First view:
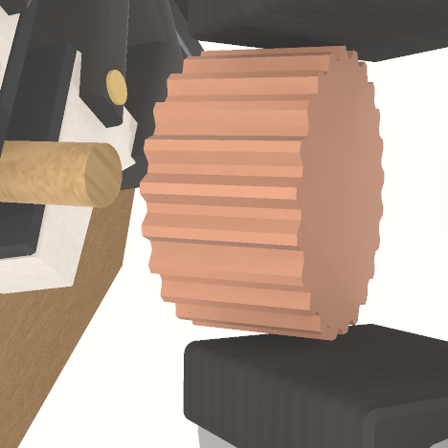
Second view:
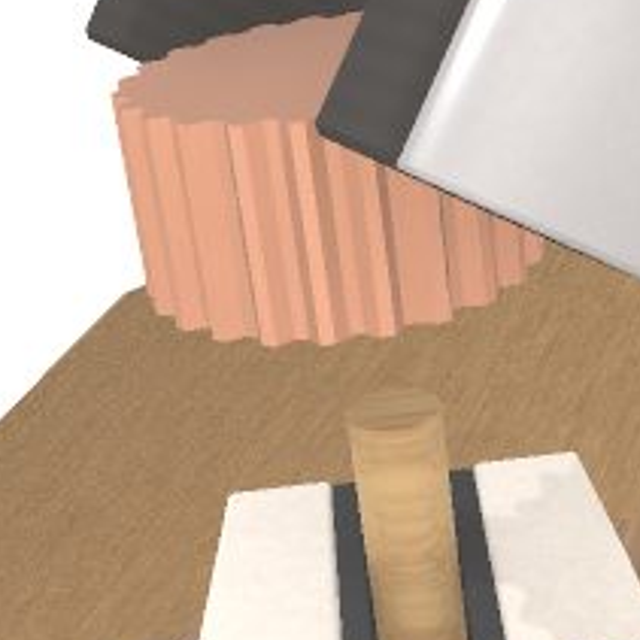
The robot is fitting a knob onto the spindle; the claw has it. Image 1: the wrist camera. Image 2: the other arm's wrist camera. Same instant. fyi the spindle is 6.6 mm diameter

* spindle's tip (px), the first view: (104, 175)
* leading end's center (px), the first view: (212, 188)
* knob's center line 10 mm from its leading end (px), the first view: (308, 192)
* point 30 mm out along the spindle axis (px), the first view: (395, 187)
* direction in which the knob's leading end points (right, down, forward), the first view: [-0.92, -0.04, 0.39]
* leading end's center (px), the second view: (344, 261)
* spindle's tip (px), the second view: (393, 408)
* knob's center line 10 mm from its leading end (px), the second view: (325, 118)
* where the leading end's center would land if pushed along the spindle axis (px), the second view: (365, 412)
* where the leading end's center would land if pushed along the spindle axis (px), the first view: (113, 184)
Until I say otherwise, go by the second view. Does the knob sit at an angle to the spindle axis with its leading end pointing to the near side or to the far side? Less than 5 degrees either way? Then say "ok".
ok
